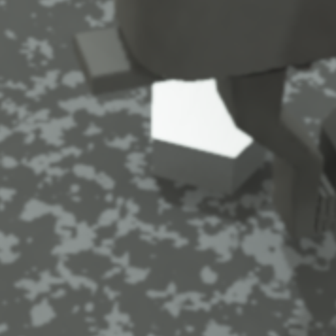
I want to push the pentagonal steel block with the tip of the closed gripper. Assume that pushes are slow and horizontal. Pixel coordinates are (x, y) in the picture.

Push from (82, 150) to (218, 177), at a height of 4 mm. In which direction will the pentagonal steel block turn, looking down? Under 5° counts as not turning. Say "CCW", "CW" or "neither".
CCW
